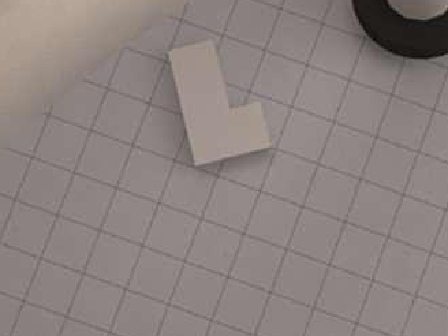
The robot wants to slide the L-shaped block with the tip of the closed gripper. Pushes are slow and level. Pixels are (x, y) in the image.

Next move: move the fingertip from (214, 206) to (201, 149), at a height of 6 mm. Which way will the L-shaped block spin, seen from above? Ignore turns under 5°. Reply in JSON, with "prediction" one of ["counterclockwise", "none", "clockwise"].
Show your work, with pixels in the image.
In the image, it goes mostly up.
The center of mass is at (214, 108).
The push's line passes left of the center of mass.
Pushing up, left of the center of mass, turns it clockwise.
Answer: {"prediction": "clockwise"}
